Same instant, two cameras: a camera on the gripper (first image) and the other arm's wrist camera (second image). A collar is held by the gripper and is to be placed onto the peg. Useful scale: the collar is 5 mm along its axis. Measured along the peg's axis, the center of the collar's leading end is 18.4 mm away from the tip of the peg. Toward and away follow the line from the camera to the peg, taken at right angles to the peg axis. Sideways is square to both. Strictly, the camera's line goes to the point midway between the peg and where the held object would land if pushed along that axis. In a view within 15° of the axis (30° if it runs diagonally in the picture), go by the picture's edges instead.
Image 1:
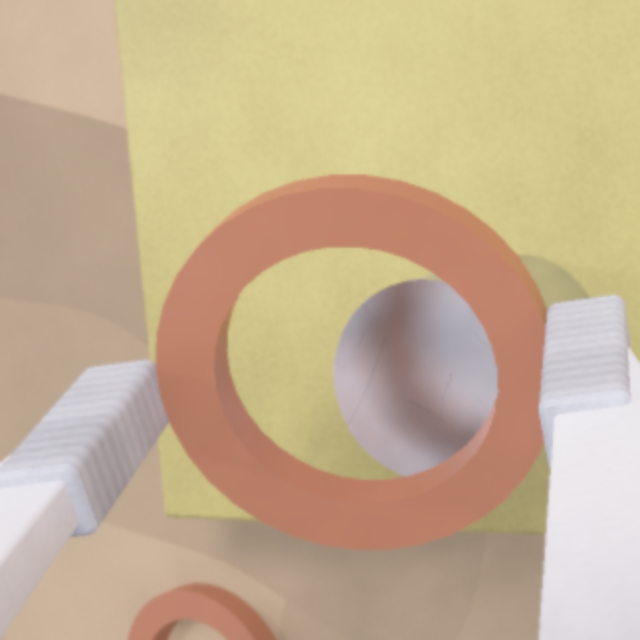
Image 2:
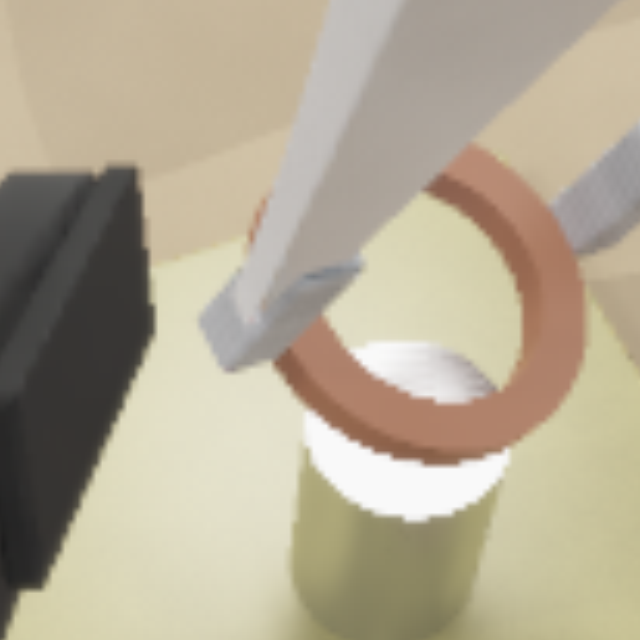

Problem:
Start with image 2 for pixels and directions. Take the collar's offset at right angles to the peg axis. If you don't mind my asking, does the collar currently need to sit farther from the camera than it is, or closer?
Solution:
closer

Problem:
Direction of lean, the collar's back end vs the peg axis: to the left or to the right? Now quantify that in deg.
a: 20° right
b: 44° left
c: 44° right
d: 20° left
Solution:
a

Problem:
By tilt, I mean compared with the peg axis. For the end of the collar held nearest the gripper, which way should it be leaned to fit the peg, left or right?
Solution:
left

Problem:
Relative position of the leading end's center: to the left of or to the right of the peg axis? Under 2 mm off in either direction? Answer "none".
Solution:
Left

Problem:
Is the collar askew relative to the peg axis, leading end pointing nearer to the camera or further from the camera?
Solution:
Further

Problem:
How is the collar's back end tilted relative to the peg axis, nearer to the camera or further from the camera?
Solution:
Nearer
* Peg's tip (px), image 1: (427, 382)
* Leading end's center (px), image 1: (364, 360)
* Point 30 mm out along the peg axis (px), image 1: (307, 438)
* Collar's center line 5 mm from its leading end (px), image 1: (356, 381)
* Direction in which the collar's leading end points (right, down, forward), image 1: [0.00, -0.42, 0.91]
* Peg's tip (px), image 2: (409, 426)
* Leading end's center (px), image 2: (410, 300)
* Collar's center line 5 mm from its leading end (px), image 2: (430, 281)
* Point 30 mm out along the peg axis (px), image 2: (437, 282)
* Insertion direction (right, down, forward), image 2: [-0.14, 0.52, 0.84]
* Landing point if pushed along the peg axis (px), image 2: (395, 386)
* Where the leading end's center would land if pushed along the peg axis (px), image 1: (432, 335)

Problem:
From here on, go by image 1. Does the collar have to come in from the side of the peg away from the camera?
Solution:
No

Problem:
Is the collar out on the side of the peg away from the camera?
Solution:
No
